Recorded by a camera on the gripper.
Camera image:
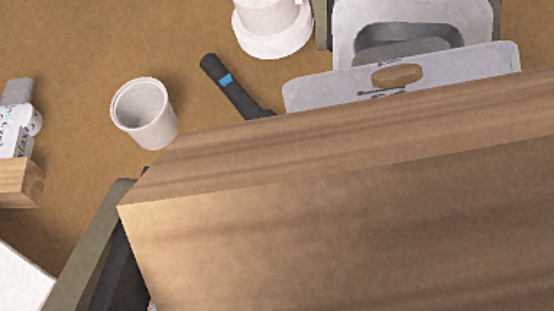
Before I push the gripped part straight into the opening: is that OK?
Not yet. Swing the gripped part's tail end 8° to the far side, pivoting on its leading end. Roll it 12° clockwise, as seen from its tail end. Move the gripped part 2.1 mm right. Then push it straight in.
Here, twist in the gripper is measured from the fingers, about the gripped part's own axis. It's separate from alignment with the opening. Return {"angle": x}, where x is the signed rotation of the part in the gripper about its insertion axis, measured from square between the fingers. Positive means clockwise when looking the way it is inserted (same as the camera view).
{"angle": -11}
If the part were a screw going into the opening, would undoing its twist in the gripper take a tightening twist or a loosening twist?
It would take a tightening twist of 11 degrees.
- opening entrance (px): [409, 47]
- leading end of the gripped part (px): [402, 60]
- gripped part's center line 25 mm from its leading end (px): [404, 93]
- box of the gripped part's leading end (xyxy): [354, 37, 450, 83]
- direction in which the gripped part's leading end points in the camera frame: [0.02, -0.27, 0.96]
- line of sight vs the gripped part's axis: 14°
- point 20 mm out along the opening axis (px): [415, 81]
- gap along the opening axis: 8.2 mm
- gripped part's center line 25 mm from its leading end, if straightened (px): [409, 110]
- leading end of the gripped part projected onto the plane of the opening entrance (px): [400, 47]
